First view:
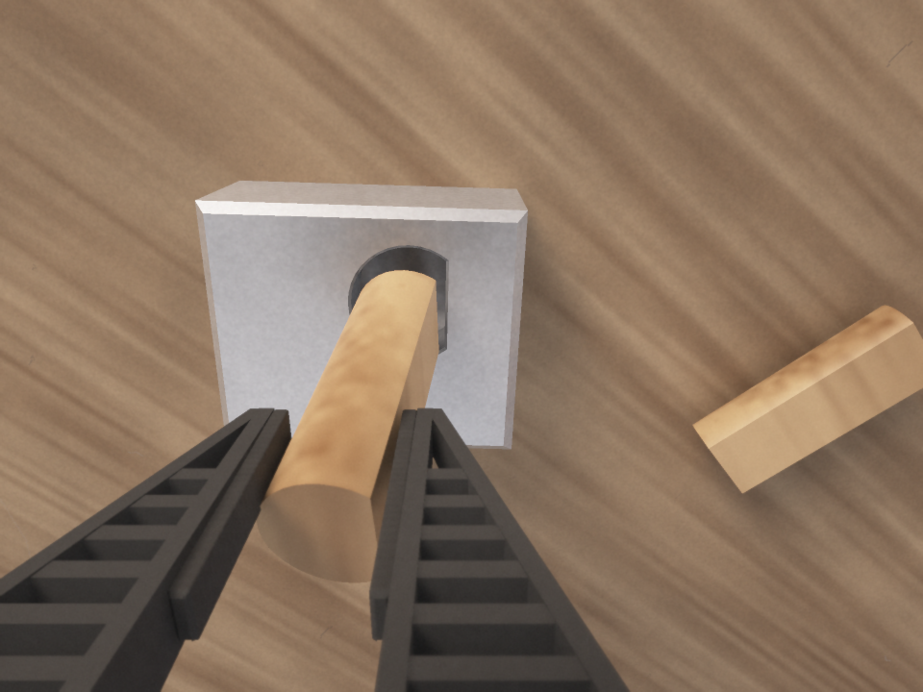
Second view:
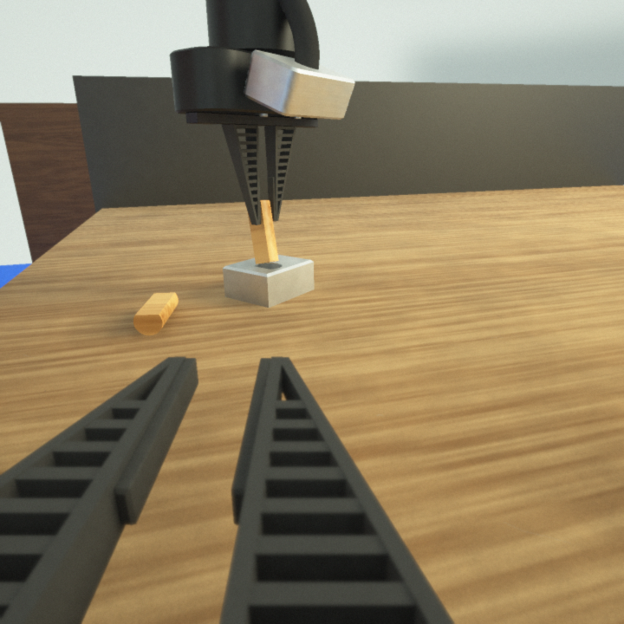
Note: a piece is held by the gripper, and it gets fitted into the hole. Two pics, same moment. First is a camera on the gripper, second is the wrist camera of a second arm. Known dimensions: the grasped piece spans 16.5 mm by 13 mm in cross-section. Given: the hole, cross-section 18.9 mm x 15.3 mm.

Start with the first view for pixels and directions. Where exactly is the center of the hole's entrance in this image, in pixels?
[408, 305]
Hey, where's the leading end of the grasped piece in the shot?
[408, 315]
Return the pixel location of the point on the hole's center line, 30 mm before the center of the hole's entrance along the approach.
[389, 387]
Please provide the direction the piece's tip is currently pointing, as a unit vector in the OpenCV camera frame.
[0.12, -0.59, 0.80]
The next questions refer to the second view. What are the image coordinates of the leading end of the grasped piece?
[267, 262]
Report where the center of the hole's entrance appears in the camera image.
[268, 265]
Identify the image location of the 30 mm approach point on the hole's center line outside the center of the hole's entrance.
[266, 223]
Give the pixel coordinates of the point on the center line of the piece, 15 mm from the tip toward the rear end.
[263, 241]
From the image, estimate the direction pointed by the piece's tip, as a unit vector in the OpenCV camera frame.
[0.14, 0.98, 0.10]
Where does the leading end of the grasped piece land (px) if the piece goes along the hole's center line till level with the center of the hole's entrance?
[267, 265]
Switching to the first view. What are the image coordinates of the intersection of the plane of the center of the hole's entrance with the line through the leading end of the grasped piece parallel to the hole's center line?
[409, 310]
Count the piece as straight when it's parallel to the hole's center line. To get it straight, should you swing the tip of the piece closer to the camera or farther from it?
farther
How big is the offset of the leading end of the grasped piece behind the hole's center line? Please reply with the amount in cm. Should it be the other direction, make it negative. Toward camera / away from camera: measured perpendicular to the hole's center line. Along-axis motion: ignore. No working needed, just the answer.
0.09
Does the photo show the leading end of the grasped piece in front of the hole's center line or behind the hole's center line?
Behind
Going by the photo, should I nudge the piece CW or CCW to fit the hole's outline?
Nudge it 2° CW.
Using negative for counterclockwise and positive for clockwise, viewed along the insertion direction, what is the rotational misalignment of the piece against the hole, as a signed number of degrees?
-2°
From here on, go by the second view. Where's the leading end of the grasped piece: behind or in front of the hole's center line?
Behind
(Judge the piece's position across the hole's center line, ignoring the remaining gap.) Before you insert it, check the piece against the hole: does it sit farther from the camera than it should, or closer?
Farther
